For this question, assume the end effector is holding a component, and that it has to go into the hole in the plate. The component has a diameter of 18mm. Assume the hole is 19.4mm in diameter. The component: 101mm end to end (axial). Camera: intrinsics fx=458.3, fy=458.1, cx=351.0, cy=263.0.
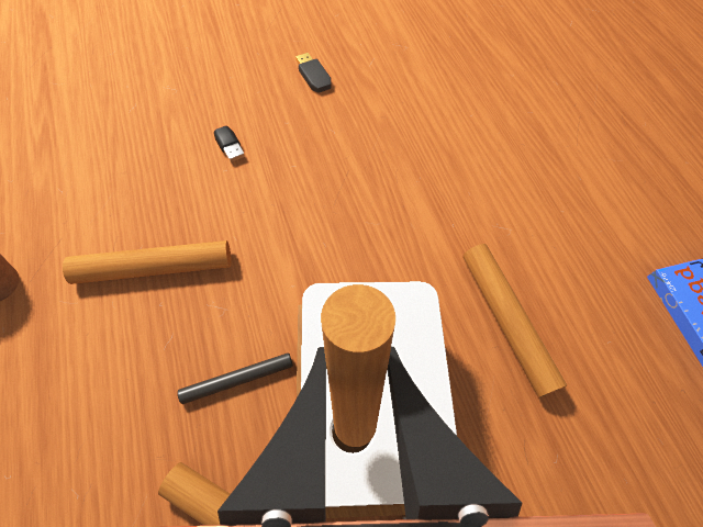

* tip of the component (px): [355, 424]
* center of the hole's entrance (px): [352, 430]
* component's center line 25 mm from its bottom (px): [355, 407]
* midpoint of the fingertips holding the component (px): [356, 351]
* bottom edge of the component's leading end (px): [355, 447]
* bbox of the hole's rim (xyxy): [332, 409, 373, 452]
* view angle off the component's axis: 14°
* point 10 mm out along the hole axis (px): [353, 427]
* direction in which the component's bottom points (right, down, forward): [0.00, 0.55, 0.84]
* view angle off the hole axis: 8°

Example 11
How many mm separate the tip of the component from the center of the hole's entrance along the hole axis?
Unclear when looking along the axis: about 9 to 33 mm. A look from the side would settle it.
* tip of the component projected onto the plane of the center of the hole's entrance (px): [352, 432]
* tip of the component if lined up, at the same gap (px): [354, 422]
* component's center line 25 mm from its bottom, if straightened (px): [358, 414]

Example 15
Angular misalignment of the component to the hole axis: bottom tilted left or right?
right

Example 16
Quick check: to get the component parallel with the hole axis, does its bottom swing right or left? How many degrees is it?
2° left

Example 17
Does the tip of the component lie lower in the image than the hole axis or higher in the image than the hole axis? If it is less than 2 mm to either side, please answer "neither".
neither

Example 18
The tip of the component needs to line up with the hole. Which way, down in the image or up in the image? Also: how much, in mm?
0.9 mm up

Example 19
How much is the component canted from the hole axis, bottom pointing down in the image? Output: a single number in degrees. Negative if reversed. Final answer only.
5

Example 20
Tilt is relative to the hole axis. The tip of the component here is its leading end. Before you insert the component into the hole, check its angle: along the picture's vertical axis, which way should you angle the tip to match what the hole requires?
Up

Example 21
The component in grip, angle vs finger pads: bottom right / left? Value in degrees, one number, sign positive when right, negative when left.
2
